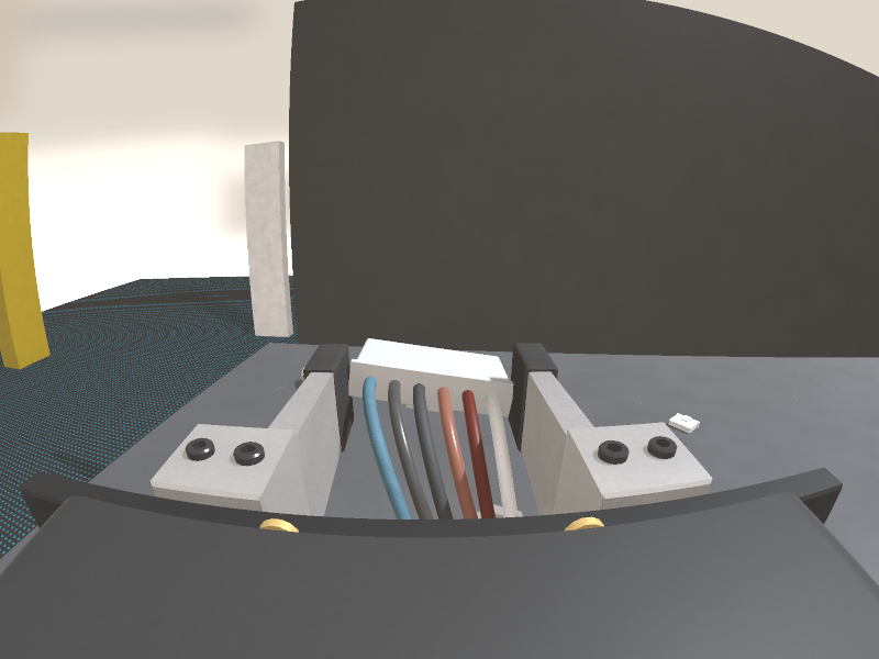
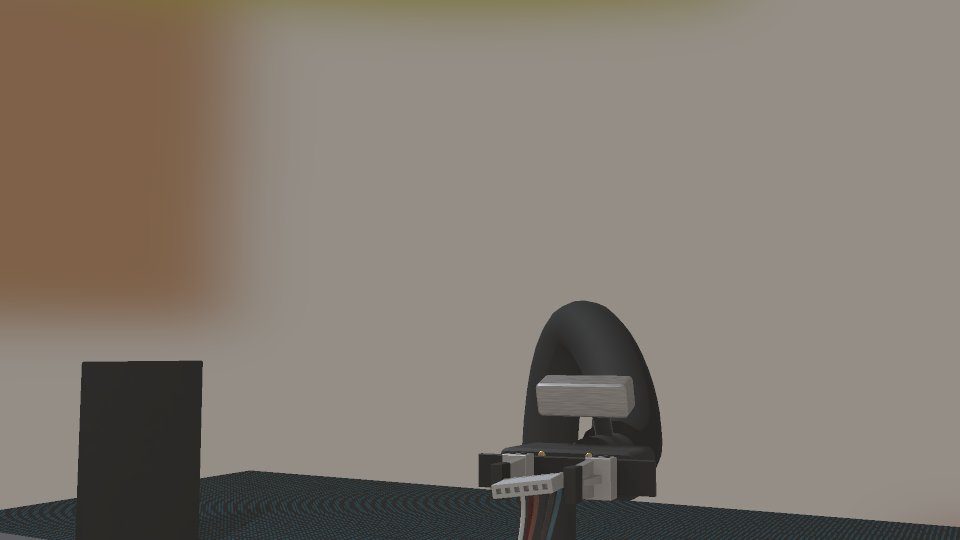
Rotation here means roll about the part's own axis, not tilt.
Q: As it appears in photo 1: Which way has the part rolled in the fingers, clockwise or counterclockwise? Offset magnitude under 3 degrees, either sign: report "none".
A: clockwise

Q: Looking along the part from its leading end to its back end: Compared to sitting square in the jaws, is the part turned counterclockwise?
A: yes

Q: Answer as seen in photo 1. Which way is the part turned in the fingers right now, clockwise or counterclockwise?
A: clockwise

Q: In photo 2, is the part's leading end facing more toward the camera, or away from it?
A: toward
